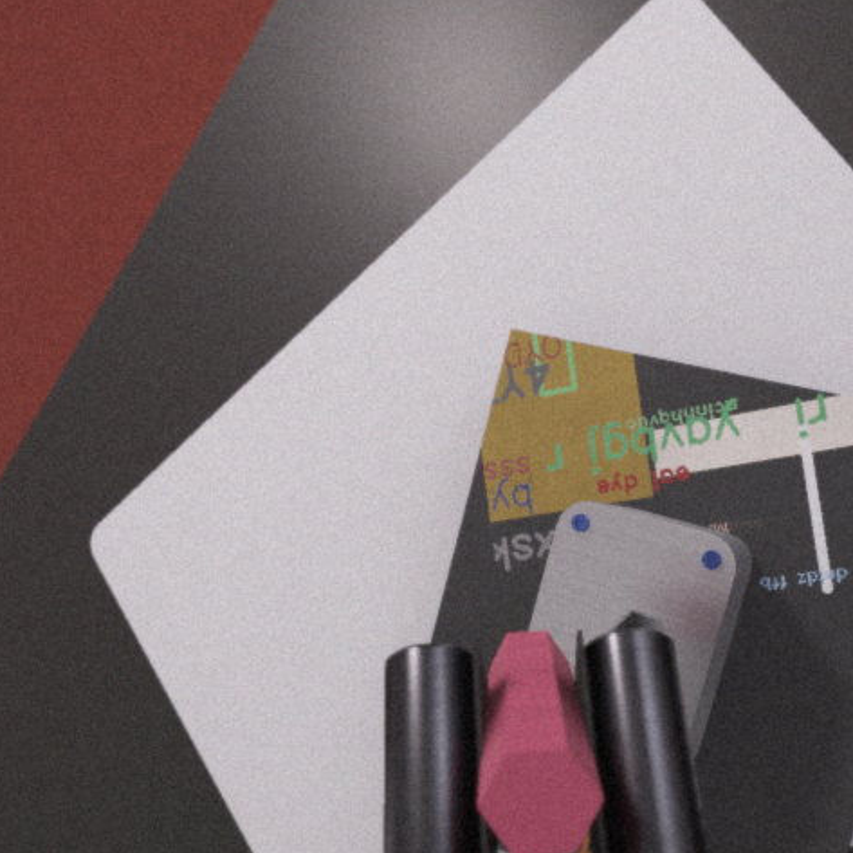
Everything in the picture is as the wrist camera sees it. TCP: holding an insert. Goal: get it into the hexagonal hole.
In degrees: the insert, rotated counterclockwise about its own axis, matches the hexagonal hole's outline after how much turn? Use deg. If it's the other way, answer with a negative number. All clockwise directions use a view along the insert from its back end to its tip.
-19

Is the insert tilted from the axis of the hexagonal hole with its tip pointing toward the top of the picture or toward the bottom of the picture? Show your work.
Tip at (529, 665)
30 mm back along its center line: (535, 736)
If it were straight, that would be at (447, 699)
The difference has a component of 33.8 px toward the bottom of the picture
At about 8.5 px/mm, that's 33.8 / 8.5 = 4.0 mm
Its back end leans asin(4.0 / 30) = 8° that way, so its tip points toward the top of the picture
=> Up

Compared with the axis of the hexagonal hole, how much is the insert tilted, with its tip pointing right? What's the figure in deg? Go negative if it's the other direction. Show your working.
Tip at (529, 665)
30 mm back along its center line: (535, 736)
If it were straight, that would be at (447, 699)
The difference has a component of 81.7 px right
At about 7.91 px/mm, that's 81.7 / 7.91 = 10.3 mm
Its back end leans asin(10.3 / 30) = 20° that way, so its tip points left
=> -20

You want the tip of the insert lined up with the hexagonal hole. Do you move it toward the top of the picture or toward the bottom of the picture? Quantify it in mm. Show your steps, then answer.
Tip at (529, 665), hexagonal hole at (638, 641)
Gap along the axis ≈ 67.5 mm
Pushed straight in, it lands at (628, 625)
Its miss has a component of 15.9 px toward the top of the picture
Scale that way ≈ 4.47 px/mm
Offset = 15.9 / 4.47 = 3.6 mm
=> Down, 3.6 mm
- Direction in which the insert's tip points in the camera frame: [0.02, -0.12, 0.99]
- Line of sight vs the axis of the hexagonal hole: 14 degrees
